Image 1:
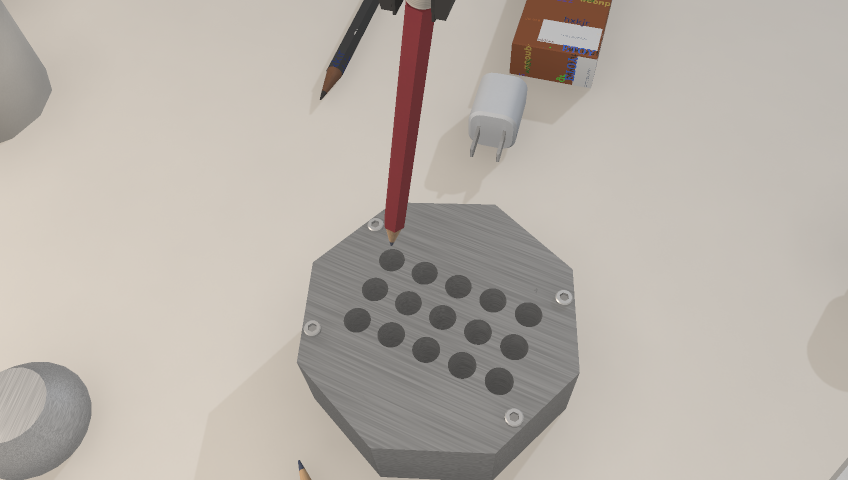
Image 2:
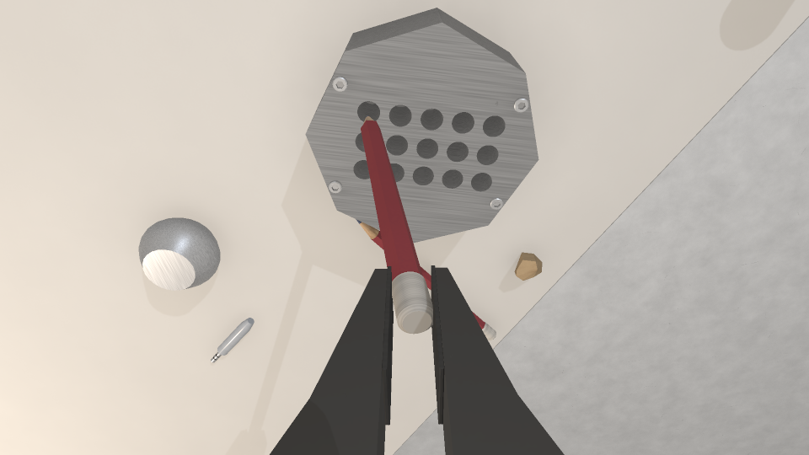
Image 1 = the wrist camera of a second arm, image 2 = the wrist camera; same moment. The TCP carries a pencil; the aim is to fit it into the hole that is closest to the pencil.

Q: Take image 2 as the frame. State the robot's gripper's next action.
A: Tilt the pencil's back end 8° left and 3° to the far side, pivoting on its leading end. Move the pencil 1.4 mm to the far side. Then push it straight in.
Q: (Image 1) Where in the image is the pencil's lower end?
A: [391, 245]
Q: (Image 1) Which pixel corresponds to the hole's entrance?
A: [391, 260]
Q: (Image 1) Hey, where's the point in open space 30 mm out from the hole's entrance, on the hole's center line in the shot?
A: [385, 217]
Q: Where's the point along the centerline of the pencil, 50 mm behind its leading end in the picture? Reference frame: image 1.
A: [400, 167]
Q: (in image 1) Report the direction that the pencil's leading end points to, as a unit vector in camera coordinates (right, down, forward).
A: [-0.10, 0.52, 0.85]
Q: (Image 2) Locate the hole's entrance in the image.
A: [368, 112]
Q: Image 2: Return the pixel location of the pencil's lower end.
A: [367, 116]
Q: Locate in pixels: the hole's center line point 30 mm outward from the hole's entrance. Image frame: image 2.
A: [364, 138]
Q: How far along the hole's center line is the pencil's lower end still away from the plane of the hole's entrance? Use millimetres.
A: 8.9 mm
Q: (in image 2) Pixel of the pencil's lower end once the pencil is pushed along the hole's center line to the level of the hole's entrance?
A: [368, 109]
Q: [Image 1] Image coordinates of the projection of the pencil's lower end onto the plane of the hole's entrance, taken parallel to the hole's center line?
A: [393, 257]
